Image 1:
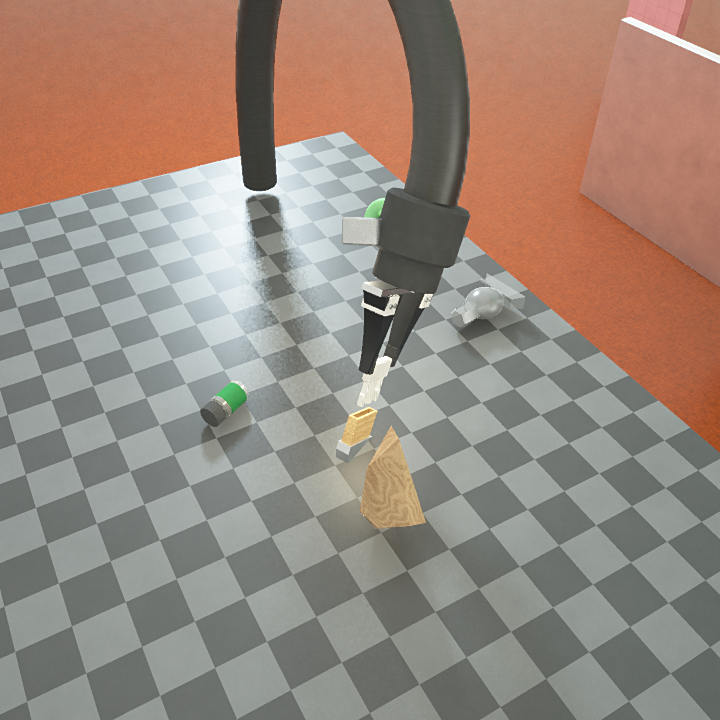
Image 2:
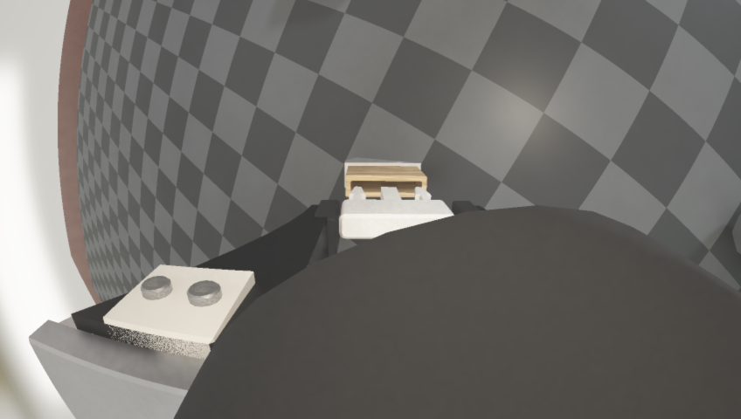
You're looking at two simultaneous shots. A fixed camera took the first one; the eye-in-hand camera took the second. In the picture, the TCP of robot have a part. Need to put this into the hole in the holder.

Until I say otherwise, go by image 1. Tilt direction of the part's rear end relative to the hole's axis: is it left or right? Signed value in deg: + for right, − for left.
0
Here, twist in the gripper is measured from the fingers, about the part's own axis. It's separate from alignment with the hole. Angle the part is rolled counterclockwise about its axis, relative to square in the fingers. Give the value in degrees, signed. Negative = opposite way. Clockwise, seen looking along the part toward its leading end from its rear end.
0
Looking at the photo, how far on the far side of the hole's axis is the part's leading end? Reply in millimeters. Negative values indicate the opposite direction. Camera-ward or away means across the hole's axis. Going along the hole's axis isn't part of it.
0
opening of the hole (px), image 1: [363, 412]
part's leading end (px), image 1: [366, 402]
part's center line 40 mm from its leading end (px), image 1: [379, 363]
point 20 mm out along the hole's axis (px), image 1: [369, 393]
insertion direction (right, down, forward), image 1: [-0.28, 0.91, 0.31]
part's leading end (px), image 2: [388, 192]
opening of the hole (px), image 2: [386, 186]
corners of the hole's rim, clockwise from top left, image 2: [350, 180], [422, 181], [421, 192], [350, 192]
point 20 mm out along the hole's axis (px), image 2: [390, 198]
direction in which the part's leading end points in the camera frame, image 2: [-0.01, -0.28, 0.96]
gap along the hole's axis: 11 mm
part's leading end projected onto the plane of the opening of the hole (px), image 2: [386, 186]
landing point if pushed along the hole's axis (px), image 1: [363, 412]
